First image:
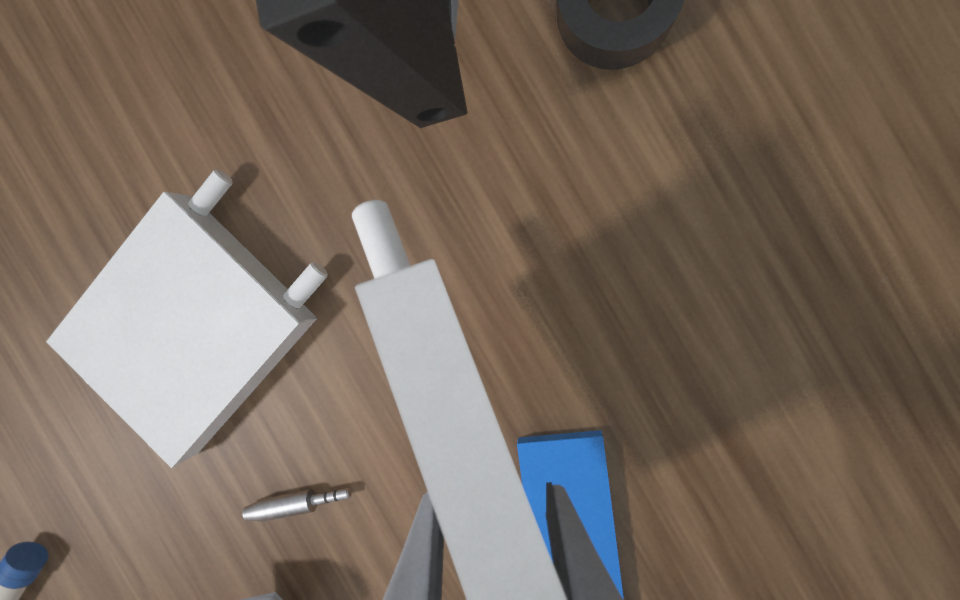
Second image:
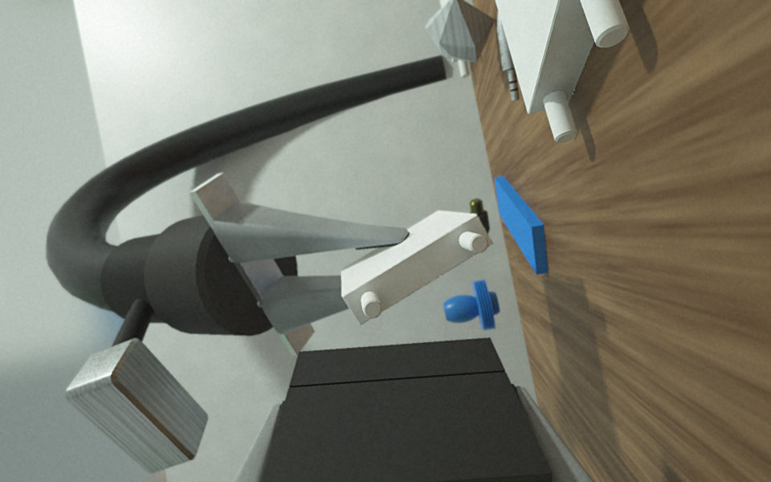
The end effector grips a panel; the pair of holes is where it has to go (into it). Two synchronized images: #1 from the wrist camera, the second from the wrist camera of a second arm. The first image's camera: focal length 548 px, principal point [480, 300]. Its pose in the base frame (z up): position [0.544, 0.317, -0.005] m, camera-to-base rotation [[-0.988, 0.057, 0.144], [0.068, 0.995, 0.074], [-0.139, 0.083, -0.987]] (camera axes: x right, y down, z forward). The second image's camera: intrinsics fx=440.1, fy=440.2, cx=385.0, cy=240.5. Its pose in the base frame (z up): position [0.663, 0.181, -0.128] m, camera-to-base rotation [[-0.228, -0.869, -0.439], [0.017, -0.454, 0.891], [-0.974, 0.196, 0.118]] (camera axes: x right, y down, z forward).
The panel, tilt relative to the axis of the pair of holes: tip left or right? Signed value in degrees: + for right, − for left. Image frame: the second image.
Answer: +7

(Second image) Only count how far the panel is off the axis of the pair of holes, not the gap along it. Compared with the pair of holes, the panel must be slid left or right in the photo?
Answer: Left

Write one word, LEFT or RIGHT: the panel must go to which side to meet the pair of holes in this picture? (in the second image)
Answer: LEFT

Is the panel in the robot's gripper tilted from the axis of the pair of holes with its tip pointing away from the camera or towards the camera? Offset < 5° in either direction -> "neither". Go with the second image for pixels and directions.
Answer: Towards

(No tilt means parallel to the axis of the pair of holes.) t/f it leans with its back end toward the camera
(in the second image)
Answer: false

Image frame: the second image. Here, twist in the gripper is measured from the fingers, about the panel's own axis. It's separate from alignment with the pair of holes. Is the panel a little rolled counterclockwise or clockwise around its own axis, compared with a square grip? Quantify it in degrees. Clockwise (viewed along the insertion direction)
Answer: 6° clockwise

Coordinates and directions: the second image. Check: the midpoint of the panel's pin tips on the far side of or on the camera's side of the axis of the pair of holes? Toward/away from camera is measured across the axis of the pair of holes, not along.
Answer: Camera's side

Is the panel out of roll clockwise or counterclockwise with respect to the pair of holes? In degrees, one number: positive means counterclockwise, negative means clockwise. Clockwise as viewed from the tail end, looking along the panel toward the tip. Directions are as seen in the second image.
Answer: -26

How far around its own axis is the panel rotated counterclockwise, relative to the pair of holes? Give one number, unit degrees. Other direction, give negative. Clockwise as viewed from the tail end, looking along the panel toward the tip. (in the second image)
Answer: -26
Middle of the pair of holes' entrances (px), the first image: [389, 82]
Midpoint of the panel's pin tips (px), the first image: [379, 245]
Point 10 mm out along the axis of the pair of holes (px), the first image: [398, 134]
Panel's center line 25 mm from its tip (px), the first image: [419, 352]
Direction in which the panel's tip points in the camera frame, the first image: [-0.37, -0.91, 0.18]
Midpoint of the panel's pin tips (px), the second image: [426, 276]
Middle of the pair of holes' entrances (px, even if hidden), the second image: [395, 361]
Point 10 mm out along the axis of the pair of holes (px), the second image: [394, 343]
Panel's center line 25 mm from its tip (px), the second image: [414, 266]
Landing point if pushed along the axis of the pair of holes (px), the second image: [436, 315]
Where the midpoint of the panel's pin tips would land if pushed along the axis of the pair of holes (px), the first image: [357, 121]
